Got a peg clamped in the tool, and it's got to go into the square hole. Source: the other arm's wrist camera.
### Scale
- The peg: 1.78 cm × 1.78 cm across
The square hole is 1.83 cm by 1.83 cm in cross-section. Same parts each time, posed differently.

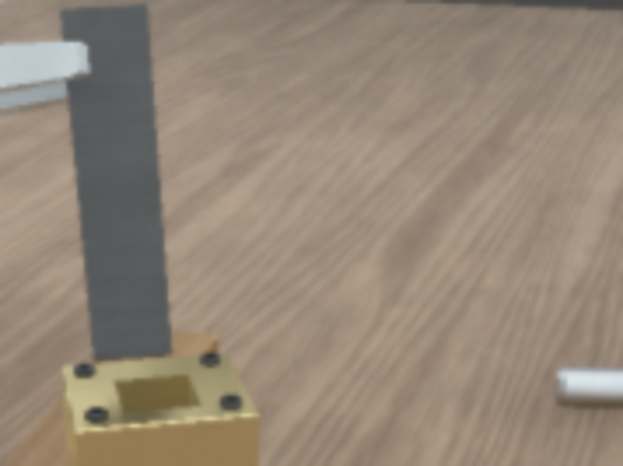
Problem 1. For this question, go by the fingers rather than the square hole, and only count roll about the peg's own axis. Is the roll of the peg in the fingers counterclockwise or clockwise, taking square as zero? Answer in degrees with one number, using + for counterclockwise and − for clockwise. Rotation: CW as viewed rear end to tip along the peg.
+31

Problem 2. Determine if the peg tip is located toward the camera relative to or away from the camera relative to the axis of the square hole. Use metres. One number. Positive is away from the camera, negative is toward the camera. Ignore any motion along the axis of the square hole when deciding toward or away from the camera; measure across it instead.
-0.0008

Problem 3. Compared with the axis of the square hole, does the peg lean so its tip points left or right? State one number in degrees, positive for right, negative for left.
+2

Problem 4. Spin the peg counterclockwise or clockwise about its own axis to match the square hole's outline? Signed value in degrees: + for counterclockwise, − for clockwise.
+5

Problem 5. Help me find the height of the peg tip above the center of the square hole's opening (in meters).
0.0100 m

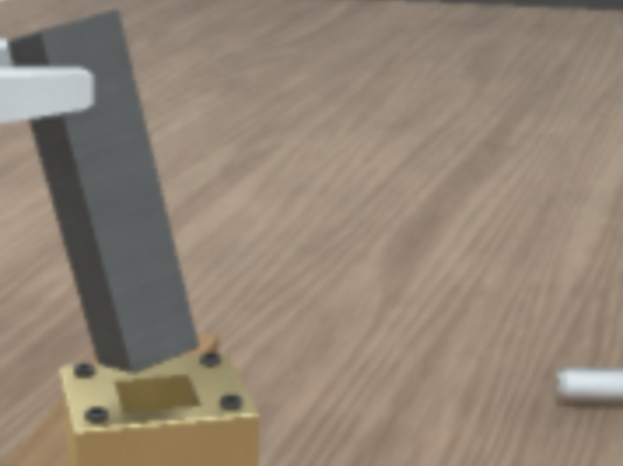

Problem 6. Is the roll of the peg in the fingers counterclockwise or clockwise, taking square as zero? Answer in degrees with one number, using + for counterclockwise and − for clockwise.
+23

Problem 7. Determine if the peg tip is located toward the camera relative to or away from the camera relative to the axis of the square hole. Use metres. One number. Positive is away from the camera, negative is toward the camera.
-0.0003

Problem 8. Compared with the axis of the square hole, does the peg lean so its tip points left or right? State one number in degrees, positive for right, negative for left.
+13

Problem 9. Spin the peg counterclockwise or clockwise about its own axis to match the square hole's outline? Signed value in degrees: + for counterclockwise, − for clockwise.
-22

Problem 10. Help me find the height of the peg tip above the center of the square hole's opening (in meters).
0.0090 m

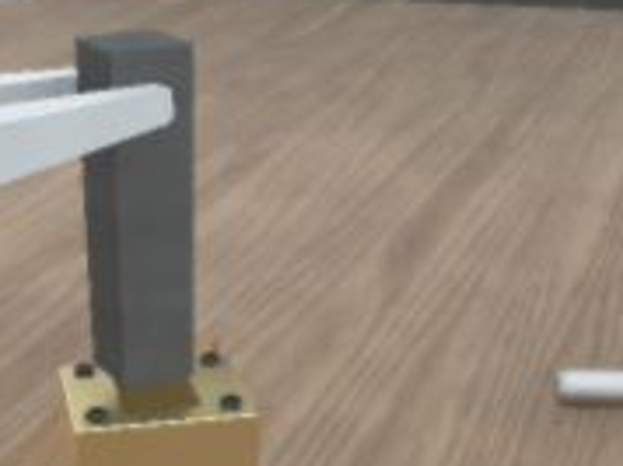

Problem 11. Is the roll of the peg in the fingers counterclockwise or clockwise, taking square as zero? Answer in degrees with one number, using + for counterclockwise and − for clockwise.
0

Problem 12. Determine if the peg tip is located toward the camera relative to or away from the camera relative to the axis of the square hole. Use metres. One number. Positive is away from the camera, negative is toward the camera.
+0.0021

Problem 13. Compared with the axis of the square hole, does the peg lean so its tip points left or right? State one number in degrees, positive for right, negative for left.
0

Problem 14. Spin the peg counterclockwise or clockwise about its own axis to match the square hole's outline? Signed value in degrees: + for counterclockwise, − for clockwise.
-17

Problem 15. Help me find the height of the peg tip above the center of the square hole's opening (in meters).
0.0048 m

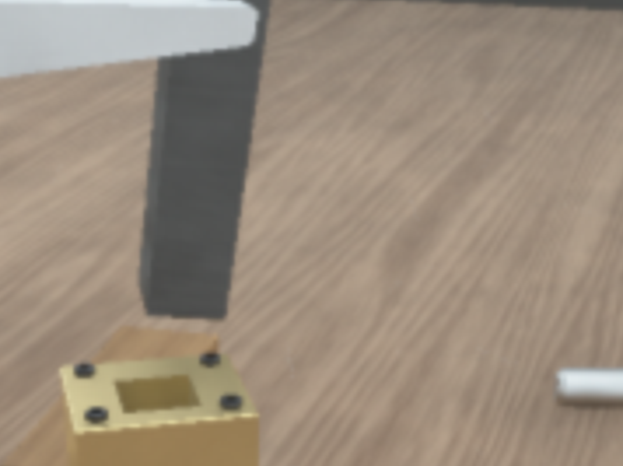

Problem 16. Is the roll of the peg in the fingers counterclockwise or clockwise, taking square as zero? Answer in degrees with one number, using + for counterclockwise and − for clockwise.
-16

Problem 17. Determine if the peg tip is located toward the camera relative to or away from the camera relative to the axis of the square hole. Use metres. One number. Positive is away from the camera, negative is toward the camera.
+0.0004

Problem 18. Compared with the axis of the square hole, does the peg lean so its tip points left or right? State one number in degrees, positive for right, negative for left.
-7

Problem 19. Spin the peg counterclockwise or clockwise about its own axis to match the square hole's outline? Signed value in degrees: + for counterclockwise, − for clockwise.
+2

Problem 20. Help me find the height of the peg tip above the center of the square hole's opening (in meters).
0.0215 m

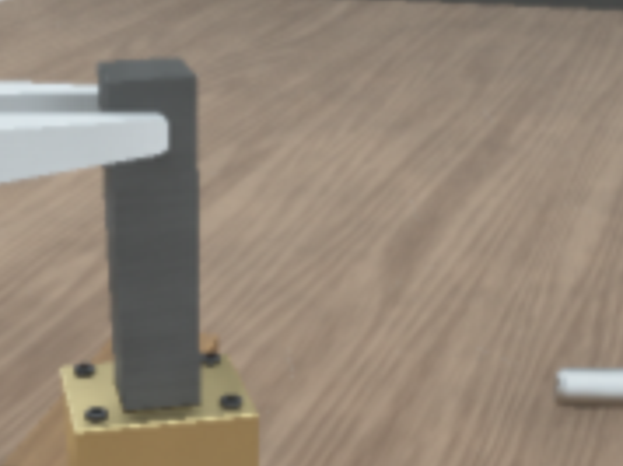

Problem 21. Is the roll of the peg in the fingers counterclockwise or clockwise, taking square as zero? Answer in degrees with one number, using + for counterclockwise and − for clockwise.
0

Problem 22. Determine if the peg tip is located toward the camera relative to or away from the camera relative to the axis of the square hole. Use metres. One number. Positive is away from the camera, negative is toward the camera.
0.0000

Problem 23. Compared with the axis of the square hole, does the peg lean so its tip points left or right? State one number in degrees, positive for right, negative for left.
0

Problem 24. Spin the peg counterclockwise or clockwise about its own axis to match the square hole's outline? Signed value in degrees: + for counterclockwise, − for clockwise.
0

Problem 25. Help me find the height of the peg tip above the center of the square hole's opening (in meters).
0.0001 m
